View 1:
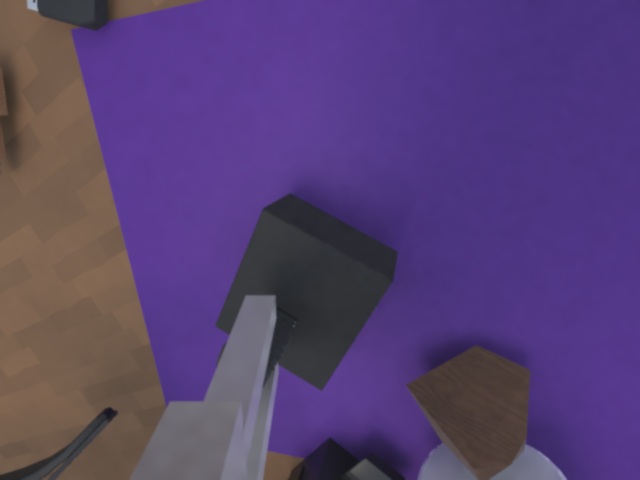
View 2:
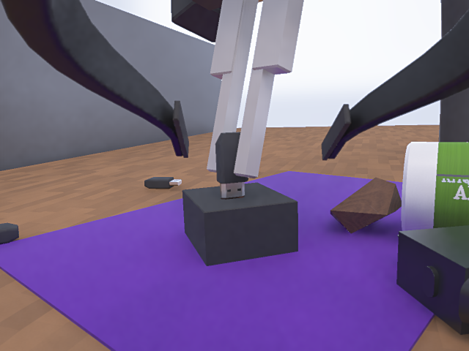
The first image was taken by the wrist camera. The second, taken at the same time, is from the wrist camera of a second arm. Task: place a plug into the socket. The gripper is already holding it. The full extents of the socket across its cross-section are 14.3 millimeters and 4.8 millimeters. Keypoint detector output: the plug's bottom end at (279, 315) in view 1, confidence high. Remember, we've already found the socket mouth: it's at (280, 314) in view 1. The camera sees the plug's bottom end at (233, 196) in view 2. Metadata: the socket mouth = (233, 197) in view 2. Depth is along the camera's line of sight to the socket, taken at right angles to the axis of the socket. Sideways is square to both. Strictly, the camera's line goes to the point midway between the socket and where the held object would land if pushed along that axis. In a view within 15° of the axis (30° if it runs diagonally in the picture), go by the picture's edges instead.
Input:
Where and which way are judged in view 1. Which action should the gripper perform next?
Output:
It's lined up and straight, so slide it straight in.
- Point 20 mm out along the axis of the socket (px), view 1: (258, 344)
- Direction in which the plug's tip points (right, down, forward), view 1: [0.27, -0.30, 0.91]
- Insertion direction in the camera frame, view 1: [0.28, -0.30, 0.91]
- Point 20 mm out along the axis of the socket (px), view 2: (231, 163)
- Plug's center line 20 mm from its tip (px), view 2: (231, 162)
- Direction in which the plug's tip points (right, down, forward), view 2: [0.03, 0.98, 0.17]
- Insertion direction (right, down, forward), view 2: [0.03, 0.98, 0.17]
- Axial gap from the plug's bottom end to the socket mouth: 0.6 mm
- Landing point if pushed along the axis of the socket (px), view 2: (233, 197)
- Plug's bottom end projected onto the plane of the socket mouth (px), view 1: (280, 314)
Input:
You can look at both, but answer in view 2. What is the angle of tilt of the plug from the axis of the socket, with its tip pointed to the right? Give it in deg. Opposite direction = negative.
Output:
0
